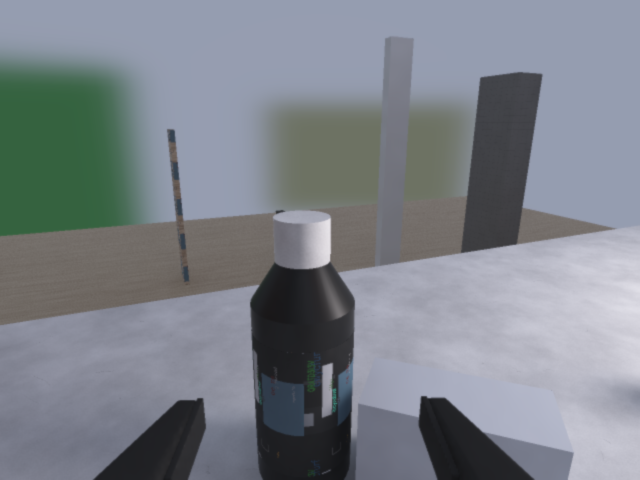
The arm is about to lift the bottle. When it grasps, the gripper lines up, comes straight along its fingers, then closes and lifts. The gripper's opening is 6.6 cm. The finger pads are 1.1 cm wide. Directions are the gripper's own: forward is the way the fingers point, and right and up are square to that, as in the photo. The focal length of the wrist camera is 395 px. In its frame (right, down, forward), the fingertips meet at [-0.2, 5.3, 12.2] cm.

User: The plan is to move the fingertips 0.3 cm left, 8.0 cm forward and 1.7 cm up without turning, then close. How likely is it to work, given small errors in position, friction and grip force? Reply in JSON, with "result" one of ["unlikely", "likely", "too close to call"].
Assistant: {"result": "too close to call"}
